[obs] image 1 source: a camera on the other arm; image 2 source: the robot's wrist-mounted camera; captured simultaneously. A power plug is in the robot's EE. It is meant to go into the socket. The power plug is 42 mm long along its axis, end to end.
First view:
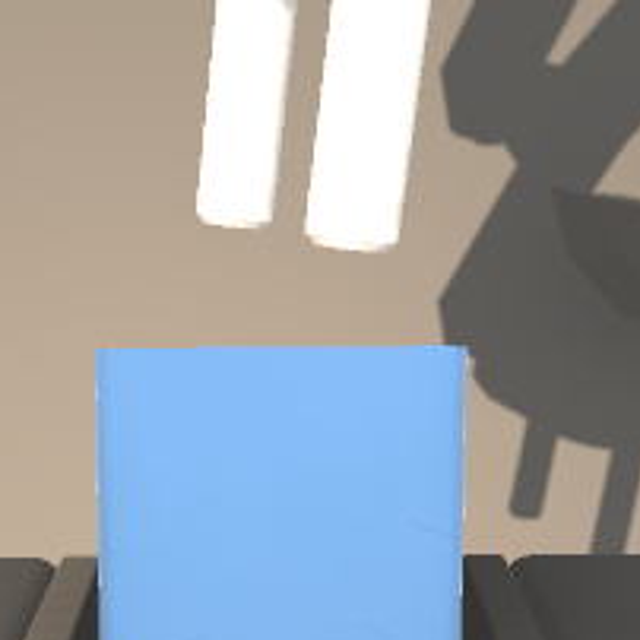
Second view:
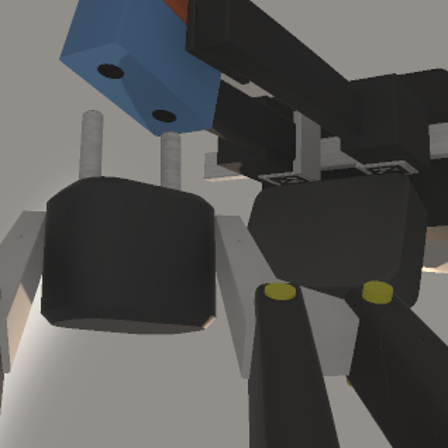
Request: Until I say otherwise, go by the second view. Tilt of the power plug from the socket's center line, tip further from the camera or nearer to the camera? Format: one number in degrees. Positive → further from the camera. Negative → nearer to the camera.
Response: -2

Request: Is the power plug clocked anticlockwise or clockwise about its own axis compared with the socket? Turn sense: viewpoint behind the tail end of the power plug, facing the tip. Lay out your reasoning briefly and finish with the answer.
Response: Across its tip, its midline runs from [84, 111] to [178, 136]
Matched to the socket, that would run from [96, 104] to [165, 141]
So it's rolled about 20° anticlockwise
Answer: anticlockwise

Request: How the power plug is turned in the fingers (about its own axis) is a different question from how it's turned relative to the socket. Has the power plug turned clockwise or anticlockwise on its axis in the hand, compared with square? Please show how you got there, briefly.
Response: Across its tip, its midline runs from [84, 111] to [178, 136]
Square in the fingers, that would run from [78, 123] to [188, 125]
So it's rolled about 31° clockwise
Answer: clockwise

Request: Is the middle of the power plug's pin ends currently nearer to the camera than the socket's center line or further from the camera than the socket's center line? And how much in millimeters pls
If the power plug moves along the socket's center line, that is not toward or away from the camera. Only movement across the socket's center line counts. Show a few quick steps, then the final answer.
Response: The second view: tip at [133, 124], socket at [138, 94]
The first view: tip at [285, 236], socket at [285, 372]
Let g be the gap along the axis, d the offset away from the second view's camera, and s the offset to the right in the second view
s ≈ 0.4 mm
In the second view it looks 6.3 mm out along the axis: 0.88 g + 0.48 d = 6.3
In the first view it looks 0.0 mm across the axis (right is positive): -0.71 d + 0.7 s = 0.0
Solving: g = 6.9 mm, d = 0.4 mm
Answer: further, 0.4 mm

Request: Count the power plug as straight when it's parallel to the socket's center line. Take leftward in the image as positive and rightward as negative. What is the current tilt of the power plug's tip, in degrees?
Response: 11°

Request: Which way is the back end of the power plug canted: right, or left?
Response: It's canted right.
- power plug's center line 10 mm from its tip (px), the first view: [309, 29]
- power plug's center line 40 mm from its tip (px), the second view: [128, 316]
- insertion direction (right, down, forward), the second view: [0.21, -0.89, 0.40]
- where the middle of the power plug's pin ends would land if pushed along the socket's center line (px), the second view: [140, 96]
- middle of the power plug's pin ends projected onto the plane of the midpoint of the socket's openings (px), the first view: [285, 371]
